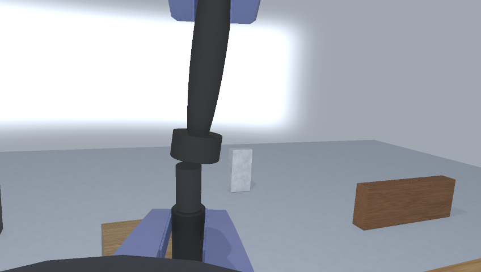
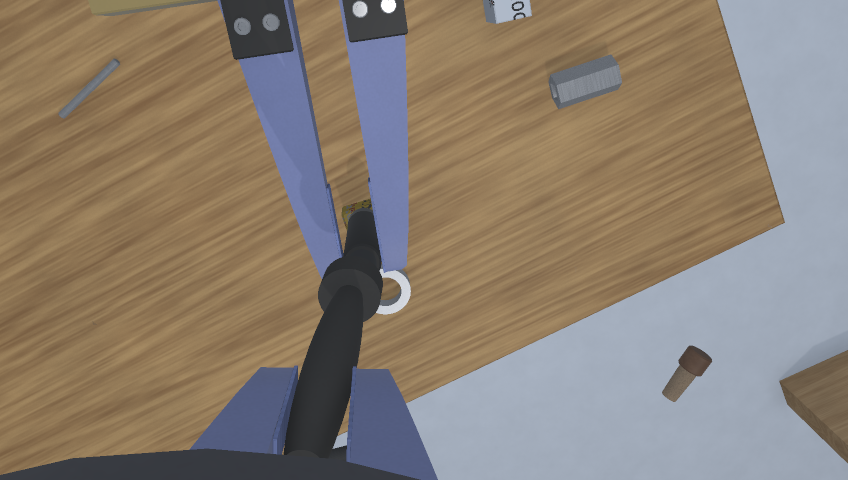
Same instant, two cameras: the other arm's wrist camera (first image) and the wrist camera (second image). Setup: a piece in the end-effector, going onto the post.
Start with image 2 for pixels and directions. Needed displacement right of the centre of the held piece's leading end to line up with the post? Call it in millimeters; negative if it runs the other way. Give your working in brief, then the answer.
Leading end at (353, 282), post at (361, 279)
Gap along the axis ≈ 3.1 mm
Pushed straight on, it lands at (353, 279)
Its miss has a component of 7.6 px left
Scale that way ≈ 3.4 px/mm
Offset = 7.6 / 3.4 = 2.2 mm
Final answer: 2.2
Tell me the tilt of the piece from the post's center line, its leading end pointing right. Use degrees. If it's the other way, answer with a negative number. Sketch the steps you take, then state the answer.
Leading end at (353, 282)
50 mm back along its center line: (324, 385)
If it were straight, that would be at (346, 358)
The difference has a component of 19.4 px left
At about 4.67 px/mm, that's 19.4 / 4.67 = 4.2 mm
Its tail end leans asin(4.2 / 50) = 5° that way, so its leading end points right
Final answer: 5
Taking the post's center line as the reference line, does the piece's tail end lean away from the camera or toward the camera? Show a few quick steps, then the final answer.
Leading end at (353, 282)
50 mm back along its center line: (324, 385)
If it were straight, that would be at (346, 358)
The difference has a component of 29.5 px away from the camera
At about 4.22 px/mm, that's 29.5 / 4.22 = 7.0 mm
Its tail end leans asin(7.0 / 50) = 8° that way, so its leading end points toward the camera
Final answer: Away
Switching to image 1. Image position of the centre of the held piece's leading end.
(194, 157)
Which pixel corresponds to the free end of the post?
(188, 165)
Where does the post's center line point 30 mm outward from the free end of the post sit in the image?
(188, 81)
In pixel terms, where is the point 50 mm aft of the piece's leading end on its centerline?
(213, 13)
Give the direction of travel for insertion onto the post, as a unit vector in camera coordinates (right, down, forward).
[-0.04, 0.96, 0.27]
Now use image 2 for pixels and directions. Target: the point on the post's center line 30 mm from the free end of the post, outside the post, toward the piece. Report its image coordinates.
(358, 317)
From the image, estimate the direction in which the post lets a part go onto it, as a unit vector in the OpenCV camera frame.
[-0.08, -0.26, 0.96]
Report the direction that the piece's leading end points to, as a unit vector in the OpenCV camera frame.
[0.02, -0.38, 0.92]
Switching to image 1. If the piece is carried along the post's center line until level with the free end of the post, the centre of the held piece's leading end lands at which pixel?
(194, 165)
